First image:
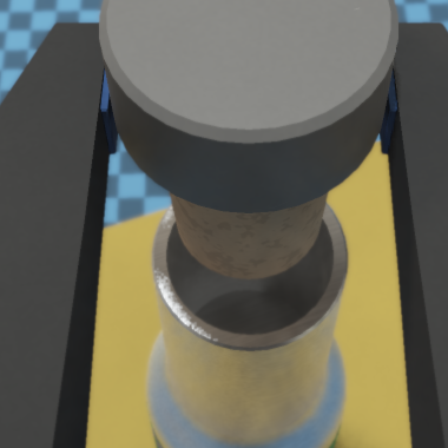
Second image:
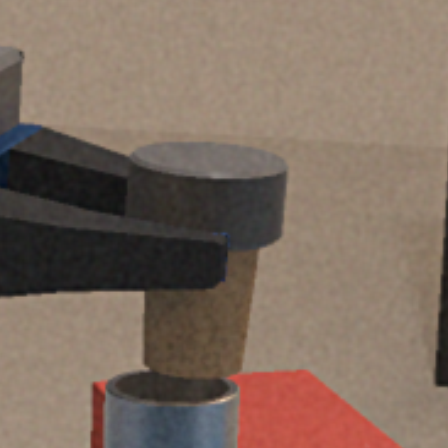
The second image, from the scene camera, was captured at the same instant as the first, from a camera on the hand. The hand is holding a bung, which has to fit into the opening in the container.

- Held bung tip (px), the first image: (248, 211)
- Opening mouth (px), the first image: (250, 252)
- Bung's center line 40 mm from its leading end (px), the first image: (248, 41)
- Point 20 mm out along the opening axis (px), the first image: (251, 189)
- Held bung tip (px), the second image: (192, 365)
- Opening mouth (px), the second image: (172, 386)
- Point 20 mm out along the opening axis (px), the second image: (175, 296)
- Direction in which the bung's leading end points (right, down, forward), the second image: [-0.04, 0.93, 0.35]
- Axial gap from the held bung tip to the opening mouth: 5.0 mm
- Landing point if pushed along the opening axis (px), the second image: (191, 387)
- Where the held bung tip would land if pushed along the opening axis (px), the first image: (248, 226)

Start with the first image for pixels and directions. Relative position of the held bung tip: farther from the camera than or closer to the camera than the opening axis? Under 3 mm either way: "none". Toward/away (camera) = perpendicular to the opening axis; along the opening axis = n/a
Farther

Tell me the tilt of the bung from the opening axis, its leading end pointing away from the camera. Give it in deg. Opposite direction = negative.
-2

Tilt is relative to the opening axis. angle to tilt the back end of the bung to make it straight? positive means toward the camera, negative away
+2°

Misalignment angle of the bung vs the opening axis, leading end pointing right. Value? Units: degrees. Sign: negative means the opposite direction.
1
